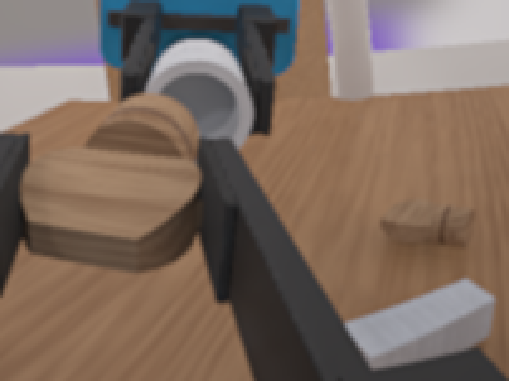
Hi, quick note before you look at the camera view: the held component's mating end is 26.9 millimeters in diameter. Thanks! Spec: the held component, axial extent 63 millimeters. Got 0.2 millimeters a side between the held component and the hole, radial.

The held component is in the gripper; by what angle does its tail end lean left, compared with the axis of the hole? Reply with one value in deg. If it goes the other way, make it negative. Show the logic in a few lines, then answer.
Tip at [153, 136]
50 mm back along its center line: [101, 217]
If it were straight, that would be at [134, 207]
The difference has a component of 30.9 px left
At about 4.88 px/mm, that's 30.9 / 4.88 = 6.3 mm
Its tail end leans asin(6.3 / 50) = 7° that way, so its tip points right
Answer: +7

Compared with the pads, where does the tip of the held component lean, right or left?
Right

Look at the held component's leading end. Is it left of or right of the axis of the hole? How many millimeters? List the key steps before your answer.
Tip at [153, 136], hole at [196, 115]
Gap along the axis ≈ 15.6 mm
Pushed straight in, it lands at [157, 122]
Its miss has a component of 37.5 px left
Scale that way ≈ 3.23 px/mm
Offset = 37.5 / 3.23 = 11.6 mm
Answer: 11.6 mm left

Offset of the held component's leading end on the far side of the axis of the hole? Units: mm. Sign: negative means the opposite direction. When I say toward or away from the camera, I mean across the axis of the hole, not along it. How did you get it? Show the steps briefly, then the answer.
Tip at [153, 136], hole at [196, 115]
Gap along the axis ≈ 15.6 mm
Pushed straight in, it lands at [157, 122]
Its miss has a component of 12.0 px away from the camera
Scale that way ≈ 3.09 px/mm
Offset = 12.0 / 3.09 = 3.9 mm
Answer: +3.9

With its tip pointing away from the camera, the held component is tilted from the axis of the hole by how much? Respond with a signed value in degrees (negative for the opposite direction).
-4
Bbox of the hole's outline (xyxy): [152, 72, 240, 156]
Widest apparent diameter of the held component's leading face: 89 px
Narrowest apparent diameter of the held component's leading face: 81 px
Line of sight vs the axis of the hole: 15°
